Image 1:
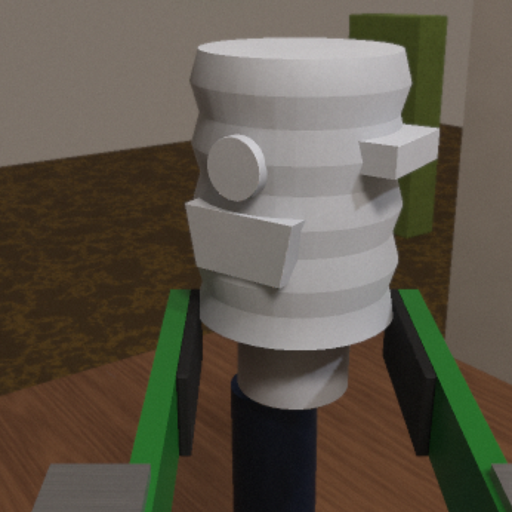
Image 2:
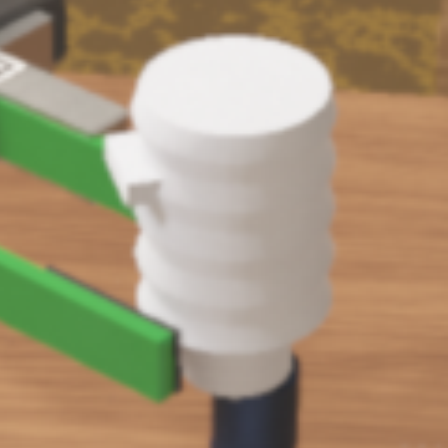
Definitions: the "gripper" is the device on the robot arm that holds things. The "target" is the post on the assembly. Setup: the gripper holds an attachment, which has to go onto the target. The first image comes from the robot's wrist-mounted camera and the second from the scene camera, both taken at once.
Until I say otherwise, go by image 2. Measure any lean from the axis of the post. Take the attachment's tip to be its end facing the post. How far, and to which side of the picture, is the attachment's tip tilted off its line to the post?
1.5° to the right
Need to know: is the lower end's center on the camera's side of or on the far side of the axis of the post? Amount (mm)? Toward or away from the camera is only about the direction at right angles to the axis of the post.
1.6 mm to the camera's side
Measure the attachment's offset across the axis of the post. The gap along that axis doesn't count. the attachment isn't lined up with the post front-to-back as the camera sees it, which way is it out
forward, toward the camera
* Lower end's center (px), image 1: x=292, y=381
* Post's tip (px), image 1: x=274, y=383
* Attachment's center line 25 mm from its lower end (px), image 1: x=294, y=285
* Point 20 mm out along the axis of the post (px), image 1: x=274, y=308
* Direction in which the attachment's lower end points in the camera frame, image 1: [0.00, 0.93, 0.37]
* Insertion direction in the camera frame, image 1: [0.01, 0.94, 0.35]
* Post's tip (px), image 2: x=256, y=366
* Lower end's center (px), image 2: x=236, y=363
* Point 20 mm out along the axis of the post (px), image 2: x=259, y=299
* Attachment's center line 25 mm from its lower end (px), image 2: x=235, y=278
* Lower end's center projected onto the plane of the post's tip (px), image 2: x=235, y=370
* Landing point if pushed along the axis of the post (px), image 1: x=292, y=388
